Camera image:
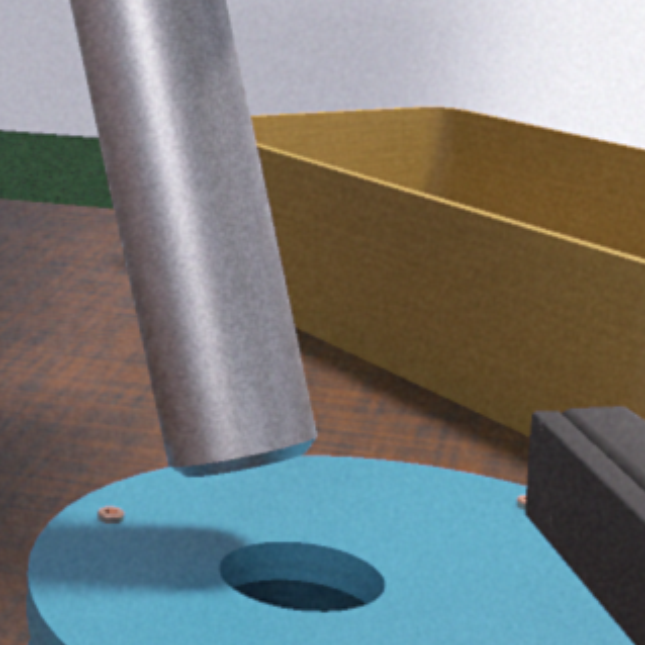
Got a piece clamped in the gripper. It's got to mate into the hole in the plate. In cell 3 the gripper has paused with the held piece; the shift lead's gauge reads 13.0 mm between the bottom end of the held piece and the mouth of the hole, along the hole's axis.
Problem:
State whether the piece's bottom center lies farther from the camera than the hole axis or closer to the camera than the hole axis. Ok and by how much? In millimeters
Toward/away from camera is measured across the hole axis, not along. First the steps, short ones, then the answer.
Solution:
Bottom at (245, 464), hole at (301, 575)
Gap along the axis ≈ 13.0 mm
Pushed straight in, it lands at (237, 546)
Its miss has a component of 21.4 px farther from the camera
Scale that way ≈ 2.86 px/mm
Offset = 21.4 / 2.86 = 7.5 mm
Answer: Farther, 7.5 mm
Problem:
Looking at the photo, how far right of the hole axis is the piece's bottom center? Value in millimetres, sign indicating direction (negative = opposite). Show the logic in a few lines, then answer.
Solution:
Bottom at (245, 464), hole at (301, 575)
Gap along the axis ≈ 13.0 mm
Pushed straight in, it lands at (237, 546)
Its miss has a component of 65.7 px left
Scale that way ≈ 7.08 px/mm
Offset = 65.7 / 7.08 = 9.3 mm
Answer: -9.3
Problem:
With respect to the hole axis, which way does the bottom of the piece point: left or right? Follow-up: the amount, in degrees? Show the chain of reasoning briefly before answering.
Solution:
Bottom at (245, 464)
50 mm back along its center line: (173, 122)
If it were straight, that would be at (274, 113)
The difference has a component of 105.8 px left
At about 7.33 px/mm, that's 105.8 / 7.33 = 14.4 mm
Its tail end leans asin(14.4 / 50) = 17° that way, so its bottom points right
Answer: Right, 17°
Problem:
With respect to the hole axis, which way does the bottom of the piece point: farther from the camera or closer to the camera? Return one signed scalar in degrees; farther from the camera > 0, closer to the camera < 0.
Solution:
-15
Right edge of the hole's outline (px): (385, 584)
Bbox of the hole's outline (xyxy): [219, 541, 385, 612]
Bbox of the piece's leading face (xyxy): [185, 451, 305, 477]
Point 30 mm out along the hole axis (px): (321, 373)
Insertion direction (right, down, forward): [-0.02, 0.94, 0.35]
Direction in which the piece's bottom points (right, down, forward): [0.21, 0.98, 0.03]
